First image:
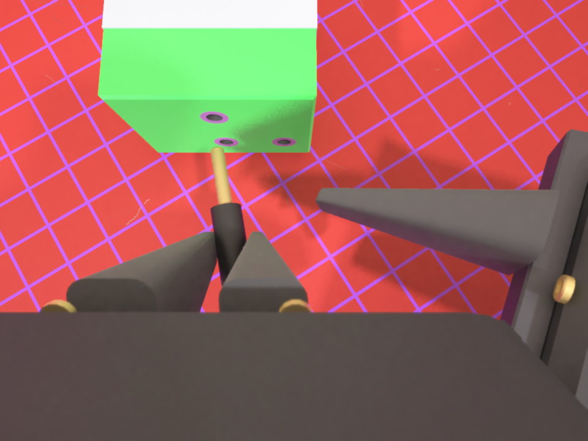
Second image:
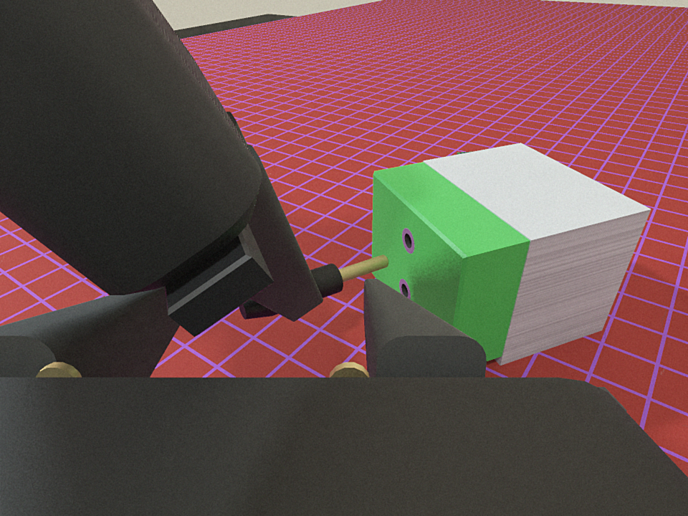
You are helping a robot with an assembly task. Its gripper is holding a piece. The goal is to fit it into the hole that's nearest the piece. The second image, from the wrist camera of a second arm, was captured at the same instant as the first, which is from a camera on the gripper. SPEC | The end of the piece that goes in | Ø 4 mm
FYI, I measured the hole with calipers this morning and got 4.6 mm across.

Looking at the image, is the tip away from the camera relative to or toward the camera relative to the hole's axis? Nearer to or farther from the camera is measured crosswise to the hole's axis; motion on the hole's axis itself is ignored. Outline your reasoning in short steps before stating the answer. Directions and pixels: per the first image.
The first image: tip at x=216, y=148, hole at x=214, y=117
The second image: tip at x=386, y=260, hole at x=408, y=240
Let g be the gap along the axis, d the offset away from the first image's camera, and s the offset to the right in the first image
s ≈ 0.9 mm
In the first image it looks 8.6 mm out along the axis: 0.92 g + 0.4 d = 8.6
In the second image it looks 4.3 mm across the axis (down is positive): 0.67 d + 0.74 s = 4.3
Solving: g = 7.0 mm, d = 5.4 mm
=> Away

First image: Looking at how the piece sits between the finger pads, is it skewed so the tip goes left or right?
Left

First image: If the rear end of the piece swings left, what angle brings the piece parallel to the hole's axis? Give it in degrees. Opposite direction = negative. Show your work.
Tip at x=216, y=148
30 mm back along its center line: x=232, y=249
If it were straight, that would be at x=213, y=251
The difference has a component of 18.4 px right
At about 3.67 px/mm, that's 18.4 / 3.67 = 5.0 mm
Its rear end leans asin(5.0 / 30) = 10° that way, so its tip points left
=> +10

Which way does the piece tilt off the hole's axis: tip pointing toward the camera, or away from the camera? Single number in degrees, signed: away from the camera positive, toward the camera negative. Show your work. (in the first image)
If it were straight, the piece would be seen about 71° from end-on
It's seen about 66° from end-on
Its rear end leans 71 - 66 = 5° toward the camera, so its tip points away from the camera
=> +5
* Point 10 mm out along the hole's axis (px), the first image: x=213, y=151
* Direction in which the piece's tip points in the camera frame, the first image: [-0.18, -0.96, 0.20]
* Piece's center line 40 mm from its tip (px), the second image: x=264, y=301
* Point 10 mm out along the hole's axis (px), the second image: x=378, y=248
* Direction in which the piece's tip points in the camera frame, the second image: [0.85, -0.28, 0.45]
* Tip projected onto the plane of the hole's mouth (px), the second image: x=406, y=255
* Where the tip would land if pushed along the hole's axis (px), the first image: x=217, y=125

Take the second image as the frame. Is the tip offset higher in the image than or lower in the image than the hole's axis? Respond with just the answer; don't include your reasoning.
Lower

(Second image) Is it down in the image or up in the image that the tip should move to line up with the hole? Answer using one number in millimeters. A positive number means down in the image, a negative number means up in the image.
-4.2
